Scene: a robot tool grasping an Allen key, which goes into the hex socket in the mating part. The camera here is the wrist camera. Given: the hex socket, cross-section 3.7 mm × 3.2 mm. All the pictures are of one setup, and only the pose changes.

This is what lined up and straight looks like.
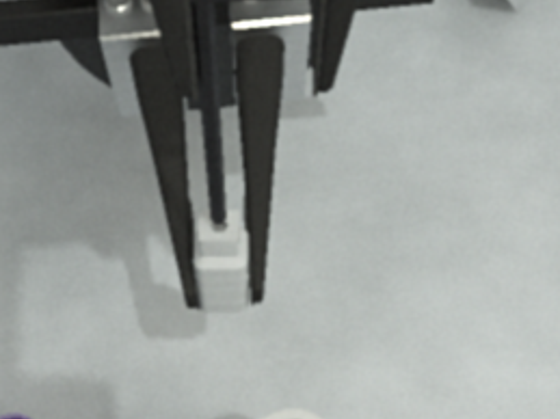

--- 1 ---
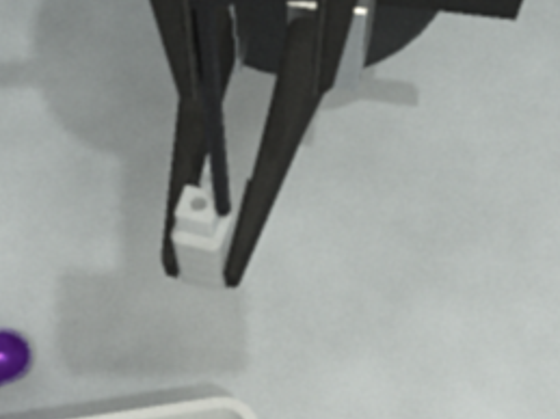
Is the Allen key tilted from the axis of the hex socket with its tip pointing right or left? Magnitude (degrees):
0°
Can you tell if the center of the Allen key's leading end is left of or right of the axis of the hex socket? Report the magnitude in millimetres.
Right, 4.6 mm
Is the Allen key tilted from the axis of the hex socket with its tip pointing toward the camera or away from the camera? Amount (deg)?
0°
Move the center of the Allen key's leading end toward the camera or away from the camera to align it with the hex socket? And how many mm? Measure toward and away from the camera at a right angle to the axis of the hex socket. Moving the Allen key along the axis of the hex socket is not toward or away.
Away, 3.8 mm
